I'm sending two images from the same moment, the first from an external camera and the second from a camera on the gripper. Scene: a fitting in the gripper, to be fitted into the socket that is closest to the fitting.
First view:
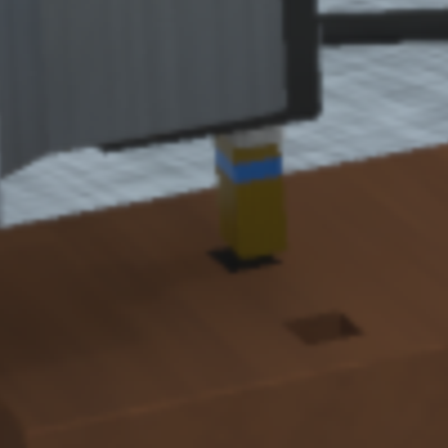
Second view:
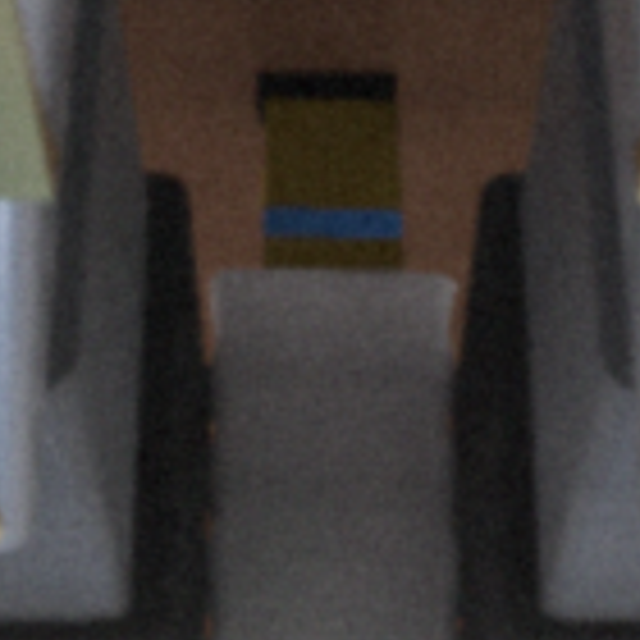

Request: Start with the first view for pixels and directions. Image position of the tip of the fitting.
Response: (254, 244)

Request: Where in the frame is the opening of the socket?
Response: (243, 257)

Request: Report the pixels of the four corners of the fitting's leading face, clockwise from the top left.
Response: (220, 238), (267, 230), (288, 251), (240, 260)

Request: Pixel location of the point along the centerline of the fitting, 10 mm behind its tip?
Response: (247, 151)

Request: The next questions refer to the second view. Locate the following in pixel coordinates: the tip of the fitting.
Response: (330, 124)

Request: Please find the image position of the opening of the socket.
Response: (326, 98)

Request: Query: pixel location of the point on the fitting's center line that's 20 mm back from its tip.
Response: (332, 410)

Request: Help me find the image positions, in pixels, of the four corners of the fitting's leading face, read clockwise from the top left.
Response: (266, 97), (399, 101), (392, 150), (264, 147)

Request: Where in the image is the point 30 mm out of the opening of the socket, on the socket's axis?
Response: (328, 547)

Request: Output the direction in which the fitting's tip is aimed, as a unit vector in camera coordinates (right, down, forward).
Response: [0.00, -0.93, 0.37]

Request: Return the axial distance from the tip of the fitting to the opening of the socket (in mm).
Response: 1.0

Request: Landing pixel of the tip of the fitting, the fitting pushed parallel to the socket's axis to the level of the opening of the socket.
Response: (330, 111)

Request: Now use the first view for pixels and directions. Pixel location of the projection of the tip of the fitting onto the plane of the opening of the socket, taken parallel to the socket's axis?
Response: (255, 254)

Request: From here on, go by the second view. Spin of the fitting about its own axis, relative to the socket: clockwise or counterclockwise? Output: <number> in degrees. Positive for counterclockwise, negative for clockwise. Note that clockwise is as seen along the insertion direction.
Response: -3

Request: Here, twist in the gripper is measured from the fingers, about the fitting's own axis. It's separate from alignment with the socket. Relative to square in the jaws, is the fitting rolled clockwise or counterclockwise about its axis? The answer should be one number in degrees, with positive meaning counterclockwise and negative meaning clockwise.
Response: -3

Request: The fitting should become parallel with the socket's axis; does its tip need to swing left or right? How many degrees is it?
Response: 0°

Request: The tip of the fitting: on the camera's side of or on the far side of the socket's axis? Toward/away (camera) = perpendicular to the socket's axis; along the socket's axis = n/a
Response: far side

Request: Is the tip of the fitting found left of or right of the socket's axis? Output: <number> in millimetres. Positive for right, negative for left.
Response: +0.2
